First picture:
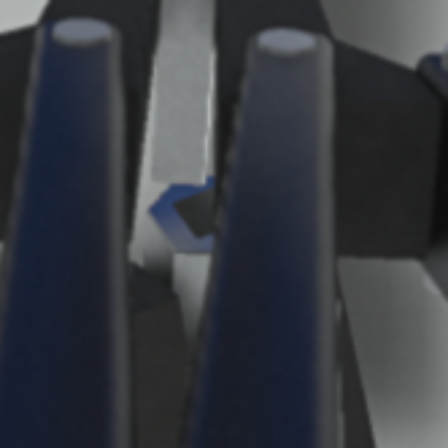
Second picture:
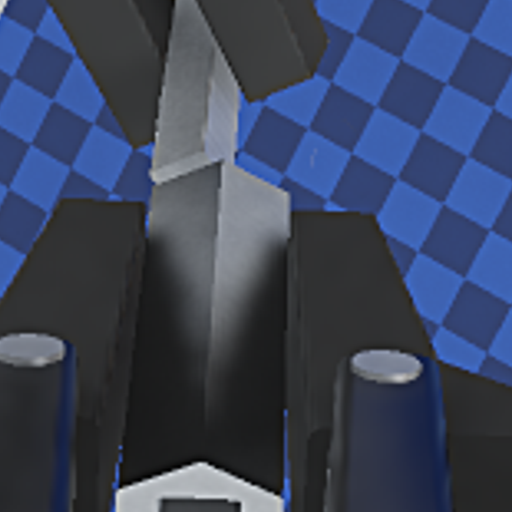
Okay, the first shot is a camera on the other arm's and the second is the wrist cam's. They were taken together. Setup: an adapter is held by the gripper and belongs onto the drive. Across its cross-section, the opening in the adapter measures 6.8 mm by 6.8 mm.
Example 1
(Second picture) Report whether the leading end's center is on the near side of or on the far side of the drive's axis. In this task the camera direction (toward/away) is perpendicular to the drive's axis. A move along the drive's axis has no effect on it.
Near side
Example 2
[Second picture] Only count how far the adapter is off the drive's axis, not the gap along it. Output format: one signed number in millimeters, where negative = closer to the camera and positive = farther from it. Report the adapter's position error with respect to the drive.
-2.1
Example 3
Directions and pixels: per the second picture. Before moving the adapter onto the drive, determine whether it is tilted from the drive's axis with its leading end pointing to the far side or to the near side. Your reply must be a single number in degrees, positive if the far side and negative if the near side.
-1
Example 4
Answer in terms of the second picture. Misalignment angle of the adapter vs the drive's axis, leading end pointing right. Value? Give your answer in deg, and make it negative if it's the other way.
-1
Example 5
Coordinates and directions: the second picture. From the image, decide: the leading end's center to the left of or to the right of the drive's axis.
Right
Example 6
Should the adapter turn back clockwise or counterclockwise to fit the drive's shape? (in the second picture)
counterclockwise
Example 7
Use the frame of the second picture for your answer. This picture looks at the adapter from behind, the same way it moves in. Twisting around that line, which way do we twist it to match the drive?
Counterclockwise.
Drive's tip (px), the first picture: (179, 164)
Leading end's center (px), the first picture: (207, 212)
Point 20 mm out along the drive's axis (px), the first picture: (172, 284)
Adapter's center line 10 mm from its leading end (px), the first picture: (203, 269)
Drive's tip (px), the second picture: (191, 184)
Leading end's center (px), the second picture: (219, 217)
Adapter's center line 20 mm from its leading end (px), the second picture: (209, 366)
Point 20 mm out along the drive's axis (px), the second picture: (176, 320)
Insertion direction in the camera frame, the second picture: [0.02, -0.57, 0.82]
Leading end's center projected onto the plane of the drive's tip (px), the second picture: (223, 171)
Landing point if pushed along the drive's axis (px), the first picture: (210, 166)
